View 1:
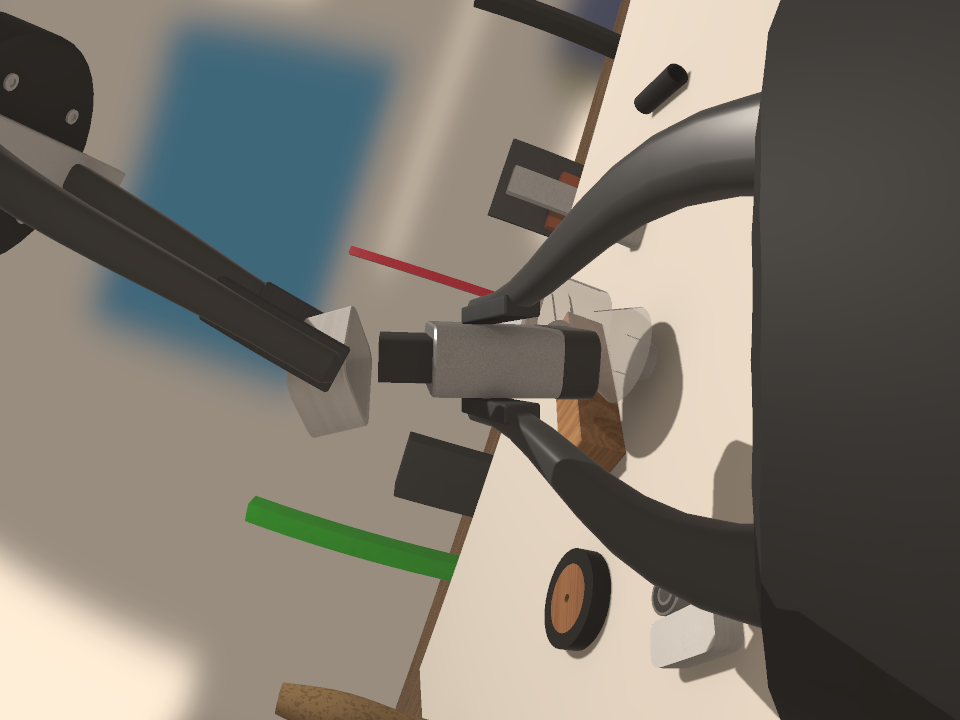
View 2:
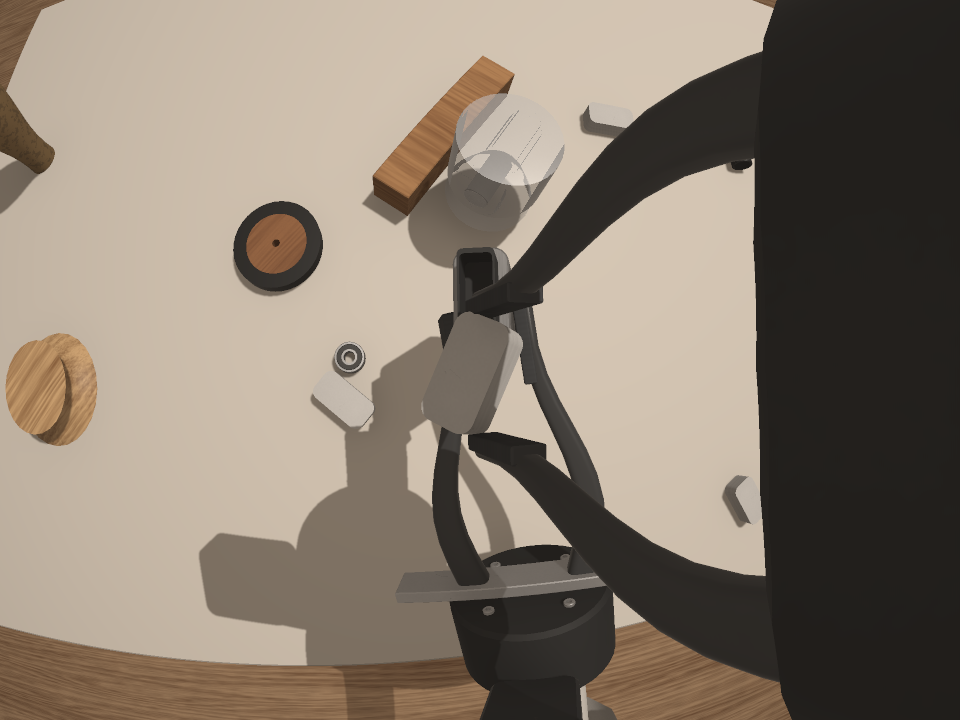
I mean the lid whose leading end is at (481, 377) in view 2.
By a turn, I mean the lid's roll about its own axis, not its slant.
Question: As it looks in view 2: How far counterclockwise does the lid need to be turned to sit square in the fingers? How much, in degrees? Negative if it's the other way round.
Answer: 23

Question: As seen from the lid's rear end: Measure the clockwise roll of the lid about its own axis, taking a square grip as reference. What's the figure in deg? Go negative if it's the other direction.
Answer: 23
